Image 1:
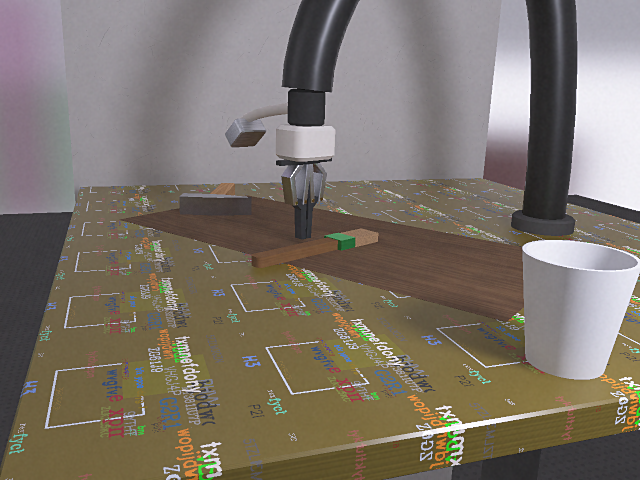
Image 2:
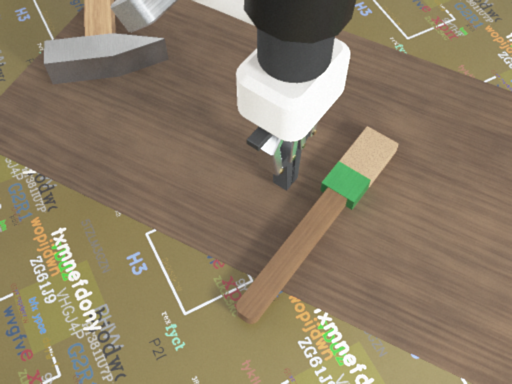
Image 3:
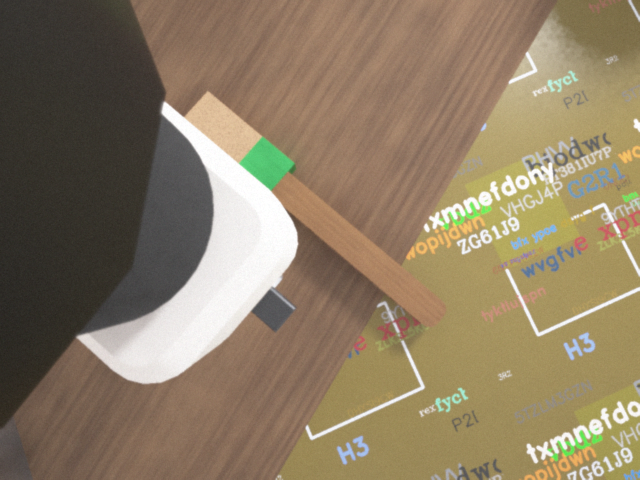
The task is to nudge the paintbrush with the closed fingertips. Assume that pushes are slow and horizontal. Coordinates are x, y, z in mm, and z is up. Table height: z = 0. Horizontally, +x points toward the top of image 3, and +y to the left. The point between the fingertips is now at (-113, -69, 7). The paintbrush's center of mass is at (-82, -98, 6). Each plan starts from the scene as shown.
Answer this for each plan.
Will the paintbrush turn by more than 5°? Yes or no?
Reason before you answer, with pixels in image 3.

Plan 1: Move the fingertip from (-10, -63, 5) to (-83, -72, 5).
Center of mass: (297, 200)
Path: (242, 87) to (255, 202)
Looking along the push, its line passes 26 mm right of the center of mass.
Pushing on the right turns it counterclockwise.
Answer: Yes

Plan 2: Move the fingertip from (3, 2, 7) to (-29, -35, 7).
Center of mass: (297, 200)
Path: (140, 67) to (197, 115)
The line of the push goes through the center of mass.
That leaves almost no lever to turn it.
Answer: No

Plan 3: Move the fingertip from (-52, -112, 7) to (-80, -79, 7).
Center of mass: (297, 200)
Path: (319, 150) to (266, 195)
Looking along the push, its line passes 15 mm right of the center of mass.
Pushing on the right turns it counterclockwise.
Answer: Yes

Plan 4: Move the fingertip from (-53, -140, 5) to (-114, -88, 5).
Center of mass: (297, 200)
Path: (364, 154) to (280, 251)
Looking along the push, its line passes 13 mm left of the center of mass.
Pushing on the left turns it clockwise.
Answer: Yes

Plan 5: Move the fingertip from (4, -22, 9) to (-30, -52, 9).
Center of mass: (297, 200)
Path: (177, 64) to (223, 116)
The line of the push goes through the center of mass.
That leaves almost no lever to turn it.
Answer: No
